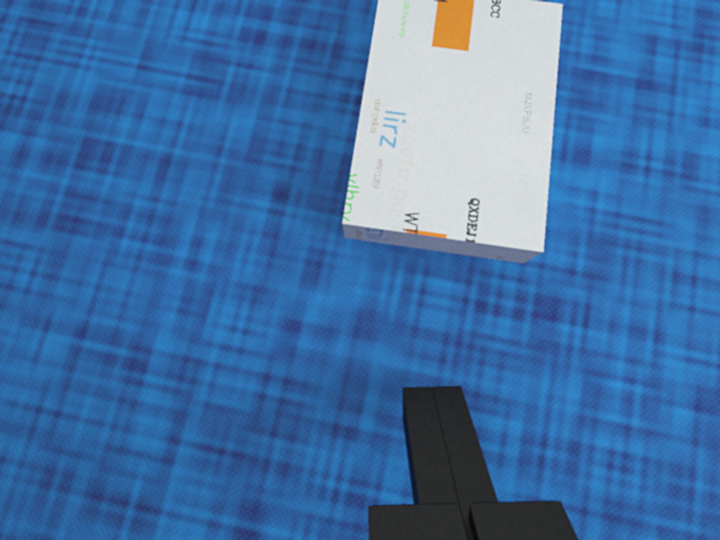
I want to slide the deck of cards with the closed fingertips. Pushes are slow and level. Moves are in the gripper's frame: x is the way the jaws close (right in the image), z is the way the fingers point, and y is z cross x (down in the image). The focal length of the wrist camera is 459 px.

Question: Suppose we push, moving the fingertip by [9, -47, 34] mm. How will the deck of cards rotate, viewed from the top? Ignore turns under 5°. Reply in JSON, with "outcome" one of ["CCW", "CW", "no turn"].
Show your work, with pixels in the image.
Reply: The push goes from [430, 397] to [447, 208].
In the image, it goes mostly up.
The center of mass is at [452, 122].
The push's line passes through the center of mass.
Pushing up, through the center of mass, slides it with almost no turn.
Answer: {"outcome": "no turn"}
